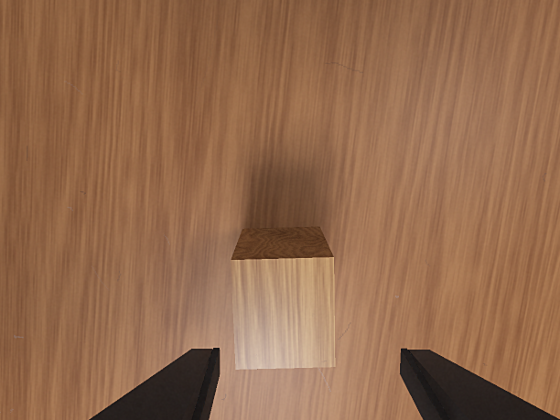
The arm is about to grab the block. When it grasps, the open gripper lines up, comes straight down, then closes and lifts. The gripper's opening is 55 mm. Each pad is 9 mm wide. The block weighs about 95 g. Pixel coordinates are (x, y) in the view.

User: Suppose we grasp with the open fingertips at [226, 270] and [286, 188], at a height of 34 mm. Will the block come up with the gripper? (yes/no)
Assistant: no
